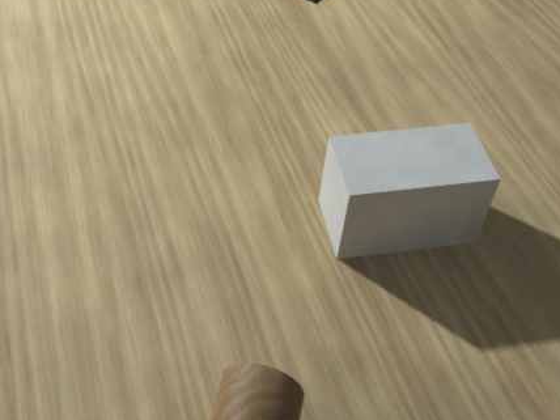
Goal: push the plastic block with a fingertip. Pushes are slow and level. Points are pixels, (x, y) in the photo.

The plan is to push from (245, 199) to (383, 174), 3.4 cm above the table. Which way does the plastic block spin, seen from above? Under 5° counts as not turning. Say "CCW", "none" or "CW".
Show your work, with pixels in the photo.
In the photo, it goes mostly right.
The center of mass is at (403, 190). Projected to the push's height, it's at (409, 170).
The push's line passes through the center of mass.
Pushing right, through the center of mass, slides it with almost no turn.
Answer: none
